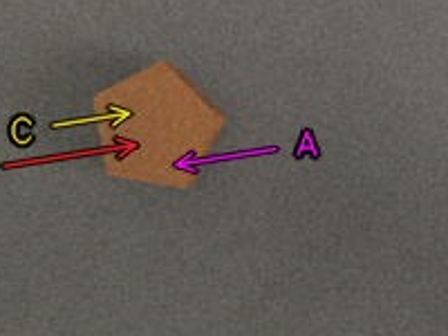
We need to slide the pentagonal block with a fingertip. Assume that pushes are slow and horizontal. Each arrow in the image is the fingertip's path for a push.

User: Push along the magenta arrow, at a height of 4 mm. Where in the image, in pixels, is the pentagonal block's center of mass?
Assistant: (158, 127)

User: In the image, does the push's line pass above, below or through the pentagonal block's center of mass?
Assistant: Below it

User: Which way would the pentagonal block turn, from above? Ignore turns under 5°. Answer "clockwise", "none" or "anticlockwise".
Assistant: clockwise
